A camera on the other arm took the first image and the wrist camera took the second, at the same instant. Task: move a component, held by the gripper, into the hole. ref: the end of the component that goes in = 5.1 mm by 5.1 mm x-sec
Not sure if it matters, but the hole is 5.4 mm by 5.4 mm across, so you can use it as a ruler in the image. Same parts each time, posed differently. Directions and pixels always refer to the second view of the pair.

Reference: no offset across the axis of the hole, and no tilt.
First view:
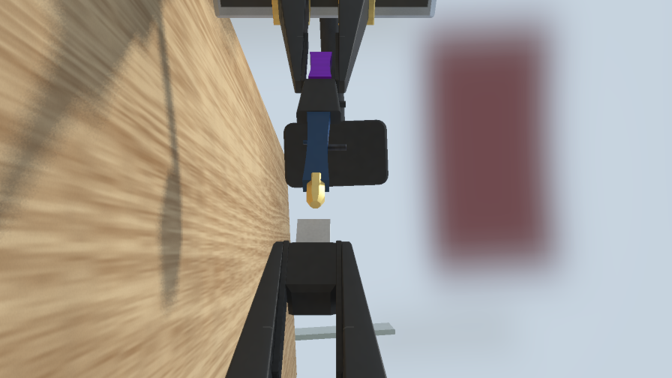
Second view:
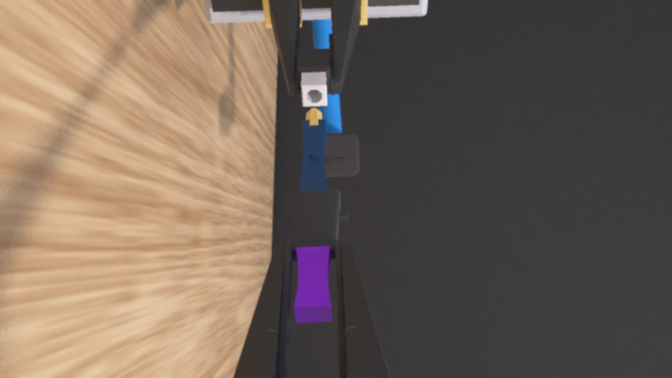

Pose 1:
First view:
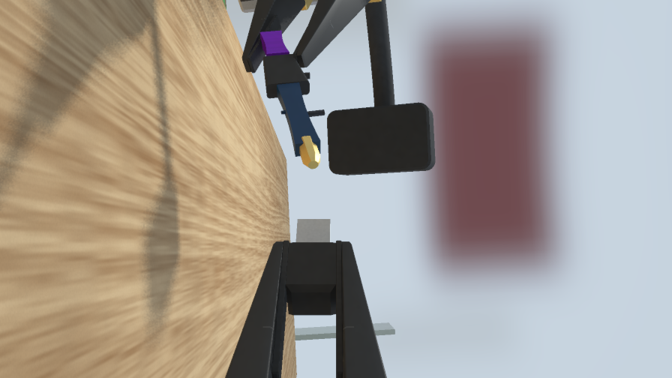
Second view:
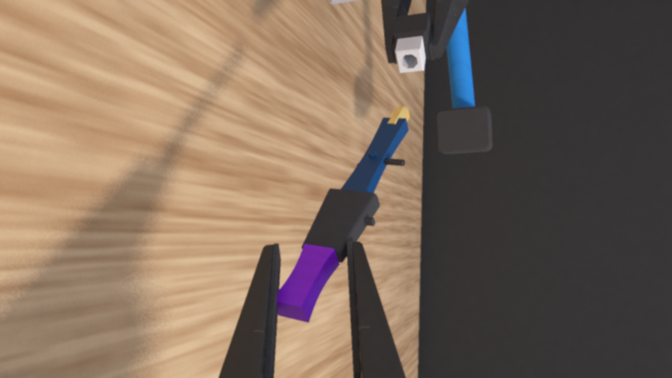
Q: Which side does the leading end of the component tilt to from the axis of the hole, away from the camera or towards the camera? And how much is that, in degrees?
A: towards, 3.0°

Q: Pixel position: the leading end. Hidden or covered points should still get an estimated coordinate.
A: [404, 109]

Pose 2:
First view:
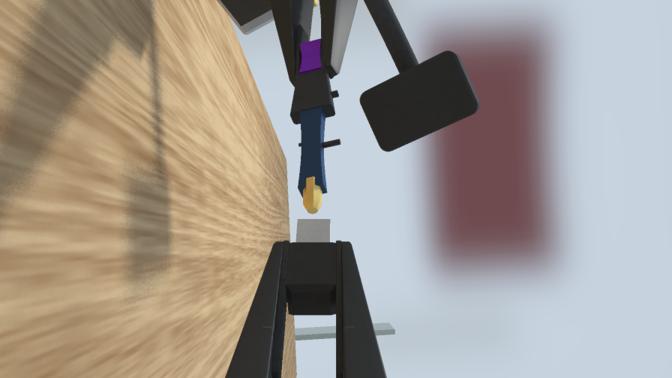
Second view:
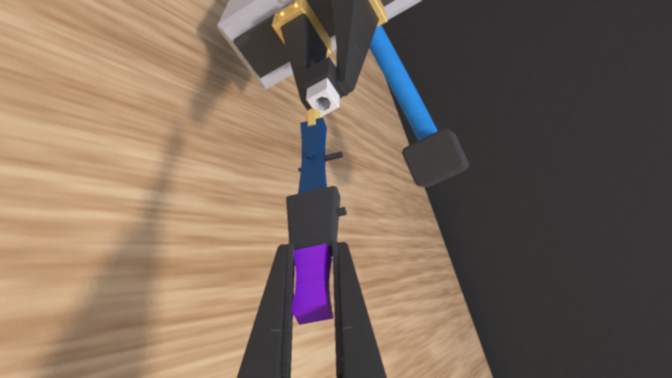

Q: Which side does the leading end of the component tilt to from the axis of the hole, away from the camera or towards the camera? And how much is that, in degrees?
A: towards, 5.6°

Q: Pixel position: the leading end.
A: [313, 111]
